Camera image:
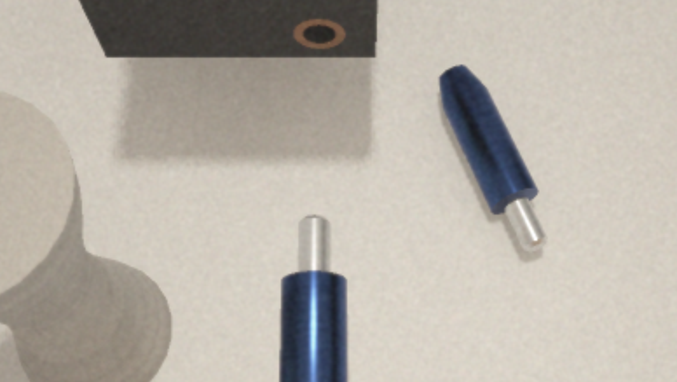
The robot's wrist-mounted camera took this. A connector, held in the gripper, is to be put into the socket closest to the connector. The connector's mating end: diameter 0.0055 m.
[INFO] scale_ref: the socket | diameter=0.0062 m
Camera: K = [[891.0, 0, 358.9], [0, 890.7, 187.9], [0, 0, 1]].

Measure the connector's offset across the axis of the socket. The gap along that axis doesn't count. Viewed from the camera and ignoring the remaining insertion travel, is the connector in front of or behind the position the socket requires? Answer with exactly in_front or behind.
behind
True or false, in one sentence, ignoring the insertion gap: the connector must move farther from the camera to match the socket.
False, it must not move farther from the camera.
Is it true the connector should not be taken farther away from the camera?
Yes
